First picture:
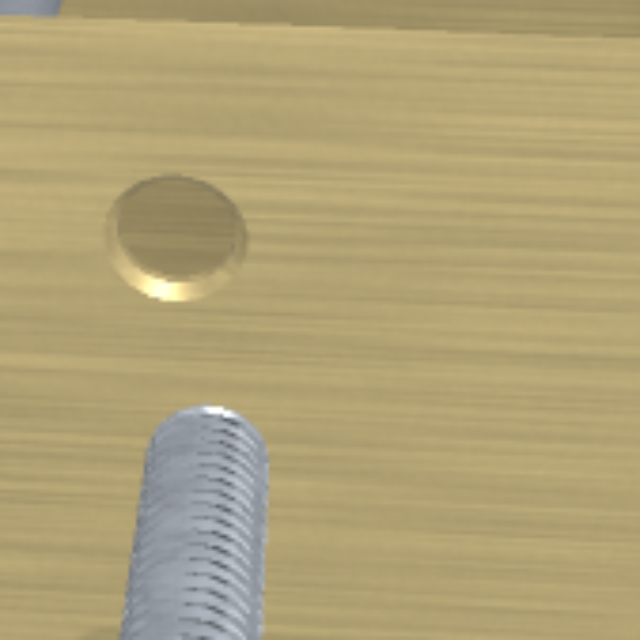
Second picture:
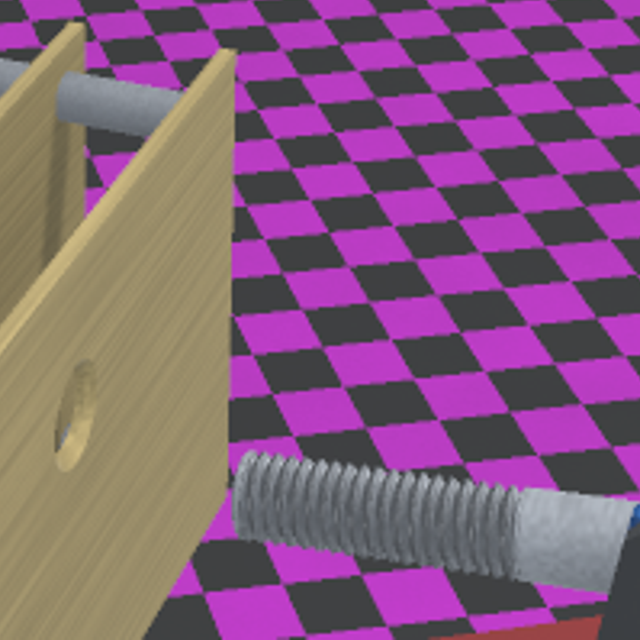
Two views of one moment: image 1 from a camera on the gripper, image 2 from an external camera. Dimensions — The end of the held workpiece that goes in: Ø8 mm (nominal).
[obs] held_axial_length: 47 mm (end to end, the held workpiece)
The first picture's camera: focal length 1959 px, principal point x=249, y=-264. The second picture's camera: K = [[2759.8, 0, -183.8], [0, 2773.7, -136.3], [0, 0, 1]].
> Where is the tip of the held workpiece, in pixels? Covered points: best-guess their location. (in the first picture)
x=207, y=457
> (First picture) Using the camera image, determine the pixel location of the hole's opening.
x=175, y=238
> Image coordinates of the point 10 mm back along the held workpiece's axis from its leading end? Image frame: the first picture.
x=198, y=556
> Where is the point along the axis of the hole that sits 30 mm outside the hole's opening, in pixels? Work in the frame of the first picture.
x=121, y=543
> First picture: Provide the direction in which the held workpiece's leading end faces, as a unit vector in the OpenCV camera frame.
[0.03, -0.22, 0.98]
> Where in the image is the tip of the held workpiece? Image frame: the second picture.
x=244, y=494
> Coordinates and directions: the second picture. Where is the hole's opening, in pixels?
x=76, y=414
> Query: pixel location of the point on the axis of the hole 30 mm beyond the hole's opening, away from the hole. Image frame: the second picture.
x=410, y=495
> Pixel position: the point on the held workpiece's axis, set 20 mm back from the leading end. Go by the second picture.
x=471, y=526
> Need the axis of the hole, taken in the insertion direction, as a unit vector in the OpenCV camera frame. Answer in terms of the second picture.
[-0.89, -0.14, 0.43]
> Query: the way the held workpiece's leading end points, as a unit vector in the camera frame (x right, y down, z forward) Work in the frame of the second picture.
[-0.90, -0.03, 0.44]
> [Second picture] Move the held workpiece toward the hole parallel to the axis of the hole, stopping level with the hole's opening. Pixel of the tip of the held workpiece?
x=90, y=456
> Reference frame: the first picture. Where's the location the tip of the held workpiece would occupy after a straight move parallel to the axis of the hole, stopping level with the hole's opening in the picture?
x=225, y=321
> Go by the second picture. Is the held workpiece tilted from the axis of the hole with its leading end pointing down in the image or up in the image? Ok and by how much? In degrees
5.7° down
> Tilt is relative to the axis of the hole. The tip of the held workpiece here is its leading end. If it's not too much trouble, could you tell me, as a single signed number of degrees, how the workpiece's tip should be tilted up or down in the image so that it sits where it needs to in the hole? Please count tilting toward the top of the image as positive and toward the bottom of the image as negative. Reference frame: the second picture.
+5.7°
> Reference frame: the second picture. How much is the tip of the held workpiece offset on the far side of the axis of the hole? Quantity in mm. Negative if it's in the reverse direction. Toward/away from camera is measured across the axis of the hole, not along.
7
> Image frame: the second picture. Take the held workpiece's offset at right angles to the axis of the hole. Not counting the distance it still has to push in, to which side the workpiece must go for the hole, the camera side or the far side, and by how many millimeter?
To the camera side, 7 mm.
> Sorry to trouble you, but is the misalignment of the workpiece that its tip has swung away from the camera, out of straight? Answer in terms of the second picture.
Yes
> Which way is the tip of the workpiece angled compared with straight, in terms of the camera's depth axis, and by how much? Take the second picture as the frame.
Away from the camera, 2.1°
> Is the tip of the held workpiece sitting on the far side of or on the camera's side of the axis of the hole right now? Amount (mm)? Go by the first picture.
6 mm to the far side
